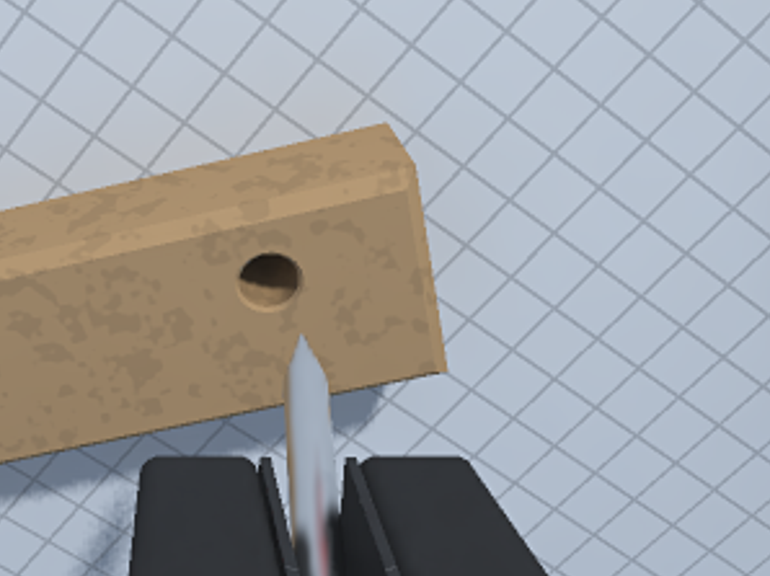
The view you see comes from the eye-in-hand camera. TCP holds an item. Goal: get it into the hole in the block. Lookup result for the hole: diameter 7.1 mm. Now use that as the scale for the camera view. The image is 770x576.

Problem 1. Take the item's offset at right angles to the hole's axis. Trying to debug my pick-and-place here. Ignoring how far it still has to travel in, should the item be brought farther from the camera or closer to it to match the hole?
Farther
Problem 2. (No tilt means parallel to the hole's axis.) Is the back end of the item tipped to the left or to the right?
left
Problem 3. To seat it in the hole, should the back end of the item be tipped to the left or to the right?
right
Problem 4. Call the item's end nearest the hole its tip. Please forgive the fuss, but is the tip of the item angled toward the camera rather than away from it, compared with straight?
Yes
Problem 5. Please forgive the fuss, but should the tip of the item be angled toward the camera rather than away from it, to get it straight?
No
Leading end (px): x=301, y=337
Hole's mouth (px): x=269, y=282
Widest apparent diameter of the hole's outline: 61 px
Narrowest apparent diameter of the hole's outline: 52 px
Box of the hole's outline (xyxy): [239, 256, 299, 308]
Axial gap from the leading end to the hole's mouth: 20.0 mm
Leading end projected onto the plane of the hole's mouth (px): x=273, y=243
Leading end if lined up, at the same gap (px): x=296, y=381
